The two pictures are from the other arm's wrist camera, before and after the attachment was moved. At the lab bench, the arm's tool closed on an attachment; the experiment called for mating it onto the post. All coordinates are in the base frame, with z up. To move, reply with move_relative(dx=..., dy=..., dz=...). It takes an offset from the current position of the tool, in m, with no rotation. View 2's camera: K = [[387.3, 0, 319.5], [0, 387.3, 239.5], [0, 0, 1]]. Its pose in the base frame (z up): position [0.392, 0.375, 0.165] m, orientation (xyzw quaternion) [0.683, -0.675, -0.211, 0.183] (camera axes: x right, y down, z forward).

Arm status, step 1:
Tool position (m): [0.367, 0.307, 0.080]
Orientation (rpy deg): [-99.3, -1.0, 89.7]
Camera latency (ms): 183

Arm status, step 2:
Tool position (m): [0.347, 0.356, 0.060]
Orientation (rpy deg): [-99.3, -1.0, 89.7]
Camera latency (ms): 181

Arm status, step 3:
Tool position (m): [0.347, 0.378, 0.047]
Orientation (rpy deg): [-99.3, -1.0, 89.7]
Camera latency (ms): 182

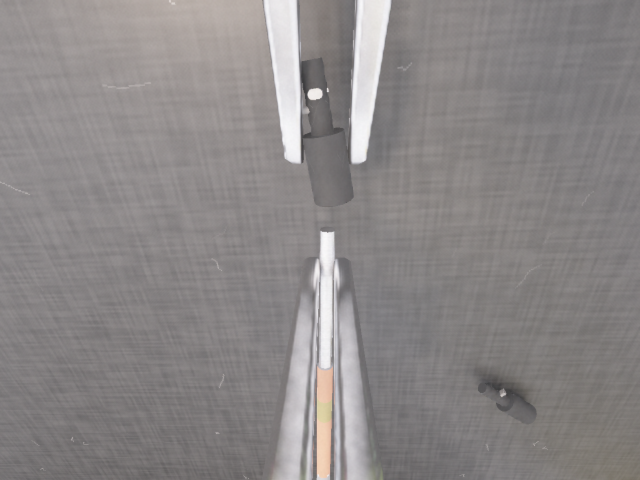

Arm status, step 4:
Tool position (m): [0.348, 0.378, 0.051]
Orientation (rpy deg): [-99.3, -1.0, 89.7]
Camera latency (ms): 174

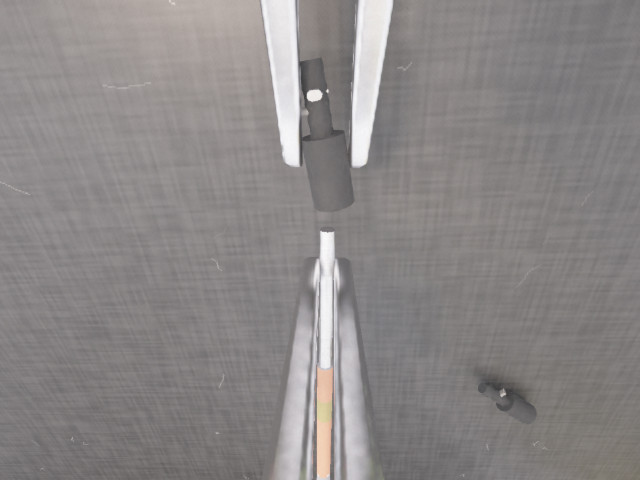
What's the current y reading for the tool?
0.378 m

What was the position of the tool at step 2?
[0.347, 0.356, 0.060]
